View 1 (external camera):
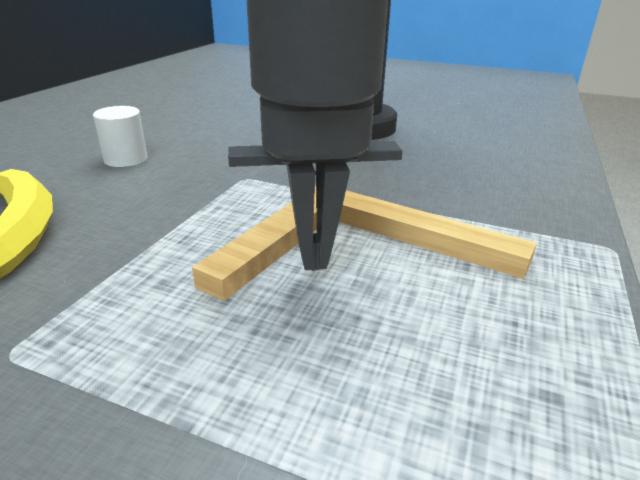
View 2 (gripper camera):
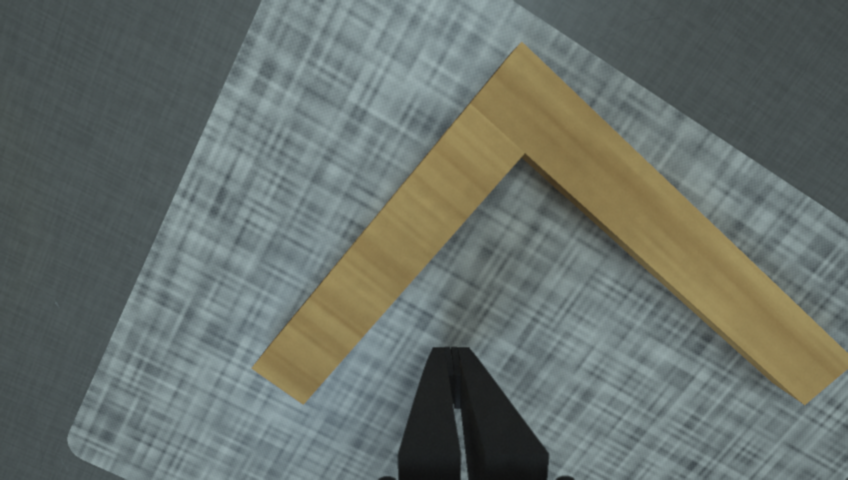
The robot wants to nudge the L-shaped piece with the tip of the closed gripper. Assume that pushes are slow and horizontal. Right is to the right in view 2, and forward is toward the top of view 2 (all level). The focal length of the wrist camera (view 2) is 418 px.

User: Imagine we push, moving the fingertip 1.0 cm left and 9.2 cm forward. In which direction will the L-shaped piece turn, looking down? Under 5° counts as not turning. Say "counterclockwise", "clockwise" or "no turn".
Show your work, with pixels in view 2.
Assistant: The push goes from (450, 362) to (424, 104).
In view 2, it goes mostly up.
The center of mass is at (545, 247).
The push's line passes left of the center of mass.
Pushing up, left of the center of mass, turns it clockwise.
Answer: clockwise

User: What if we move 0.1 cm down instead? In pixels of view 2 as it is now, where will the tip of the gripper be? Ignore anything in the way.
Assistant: (450, 360)

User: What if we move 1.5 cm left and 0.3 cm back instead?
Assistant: (409, 369)

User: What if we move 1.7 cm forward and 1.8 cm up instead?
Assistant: (454, 343)
